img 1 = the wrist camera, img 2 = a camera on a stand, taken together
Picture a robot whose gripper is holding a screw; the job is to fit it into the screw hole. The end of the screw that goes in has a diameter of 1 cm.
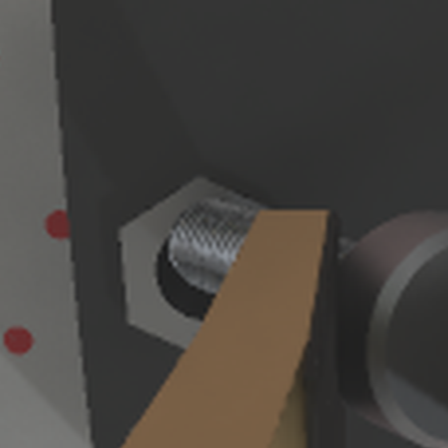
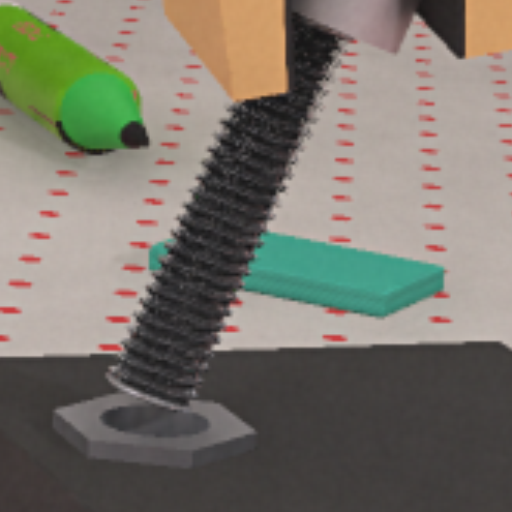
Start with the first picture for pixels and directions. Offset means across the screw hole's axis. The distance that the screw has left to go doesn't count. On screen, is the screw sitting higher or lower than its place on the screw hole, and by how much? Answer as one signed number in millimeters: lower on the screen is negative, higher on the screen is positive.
+3.5 mm
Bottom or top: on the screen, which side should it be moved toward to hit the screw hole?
bottom
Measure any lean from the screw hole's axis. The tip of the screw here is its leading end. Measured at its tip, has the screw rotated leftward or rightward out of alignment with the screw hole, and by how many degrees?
Leftward, 20°
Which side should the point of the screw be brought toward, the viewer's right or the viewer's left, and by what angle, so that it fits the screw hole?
The viewer's right, 20°
